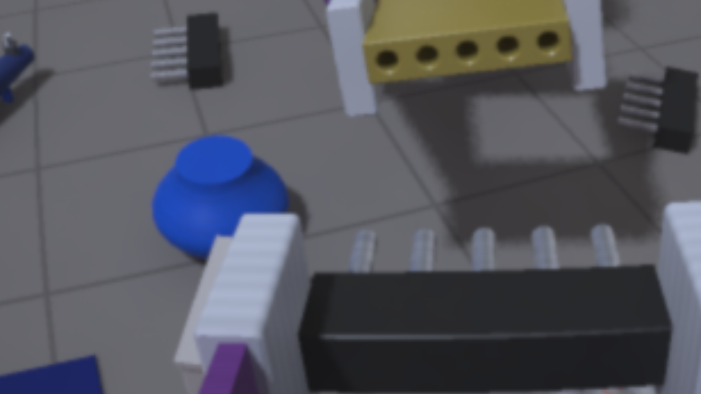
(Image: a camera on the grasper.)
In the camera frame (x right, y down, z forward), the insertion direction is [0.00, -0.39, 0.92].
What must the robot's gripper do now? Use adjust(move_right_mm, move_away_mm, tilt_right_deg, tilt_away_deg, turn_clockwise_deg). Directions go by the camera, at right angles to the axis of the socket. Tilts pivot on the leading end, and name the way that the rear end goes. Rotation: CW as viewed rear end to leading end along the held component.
adjust(-2.2, -4.0, 1, 0, -5)
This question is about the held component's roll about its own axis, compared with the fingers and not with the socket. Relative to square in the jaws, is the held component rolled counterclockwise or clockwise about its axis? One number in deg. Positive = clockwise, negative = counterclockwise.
0
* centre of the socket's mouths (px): (467, 52)
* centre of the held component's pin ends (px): (484, 237)
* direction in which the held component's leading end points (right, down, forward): [0.01, -0.39, 0.92]
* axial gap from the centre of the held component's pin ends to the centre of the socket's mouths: 59.5 mm
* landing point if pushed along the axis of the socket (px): (479, 71)
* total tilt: 1°
